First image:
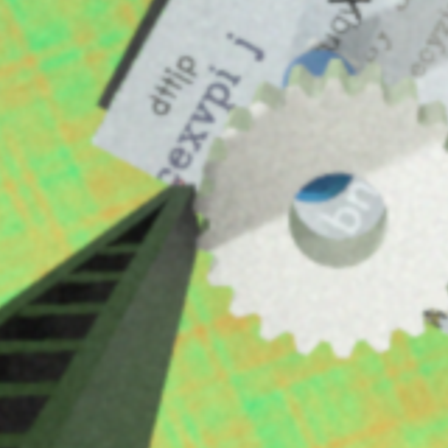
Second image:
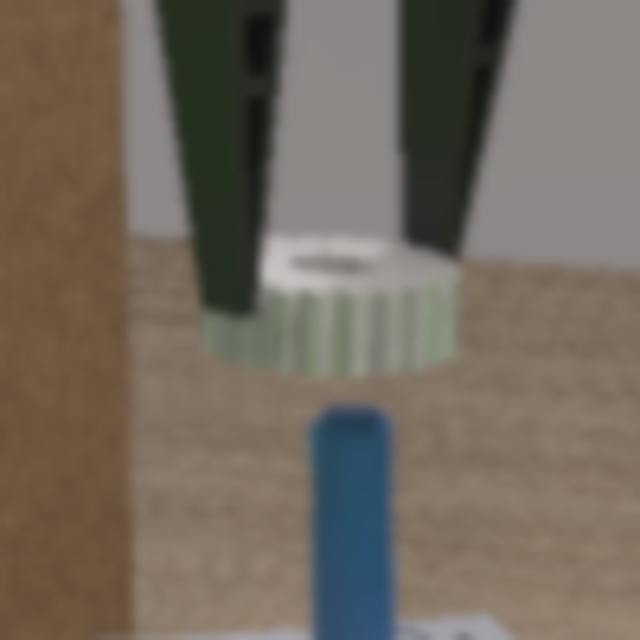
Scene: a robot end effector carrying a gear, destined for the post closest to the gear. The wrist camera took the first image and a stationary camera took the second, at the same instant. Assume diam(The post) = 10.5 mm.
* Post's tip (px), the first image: (312, 167)
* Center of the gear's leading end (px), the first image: (340, 193)
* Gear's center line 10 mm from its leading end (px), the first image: (338, 220)
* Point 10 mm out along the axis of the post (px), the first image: (308, 197)
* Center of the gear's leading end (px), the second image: (328, 344)
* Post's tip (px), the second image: (351, 407)
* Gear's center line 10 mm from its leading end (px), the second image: (331, 264)
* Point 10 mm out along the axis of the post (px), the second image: (350, 327)
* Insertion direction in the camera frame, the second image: [-0.01, 0.98, 0.17]
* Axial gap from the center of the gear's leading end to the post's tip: 8 mm
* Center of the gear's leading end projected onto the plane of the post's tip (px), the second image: (329, 411)
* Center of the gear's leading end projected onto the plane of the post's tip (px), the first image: (341, 168)
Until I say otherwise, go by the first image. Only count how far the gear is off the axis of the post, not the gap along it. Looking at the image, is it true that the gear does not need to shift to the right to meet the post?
Yes
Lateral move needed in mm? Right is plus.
-3 mm
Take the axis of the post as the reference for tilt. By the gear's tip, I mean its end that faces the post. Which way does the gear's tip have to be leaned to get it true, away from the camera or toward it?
Toward
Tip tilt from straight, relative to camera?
4° away from the camera.
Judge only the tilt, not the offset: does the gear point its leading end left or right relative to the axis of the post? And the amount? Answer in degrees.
0 deg
